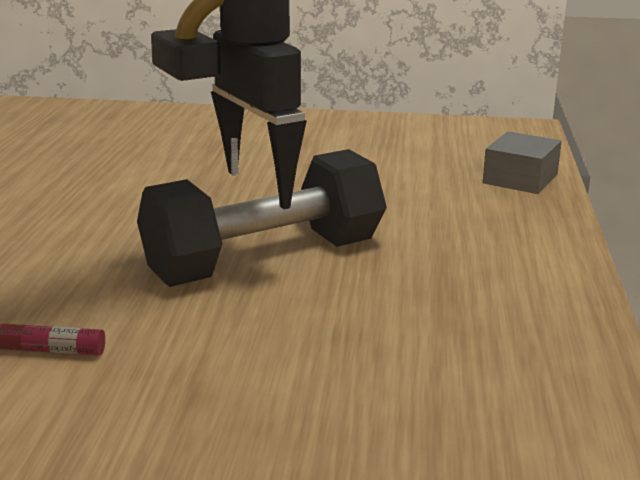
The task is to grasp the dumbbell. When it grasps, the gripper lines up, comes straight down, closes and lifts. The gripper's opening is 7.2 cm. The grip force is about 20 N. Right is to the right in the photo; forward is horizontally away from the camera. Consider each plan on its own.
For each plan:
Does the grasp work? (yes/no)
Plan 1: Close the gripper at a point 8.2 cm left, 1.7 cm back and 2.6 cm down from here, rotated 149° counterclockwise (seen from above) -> no
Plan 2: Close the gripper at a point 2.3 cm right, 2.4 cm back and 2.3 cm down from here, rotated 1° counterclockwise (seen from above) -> no
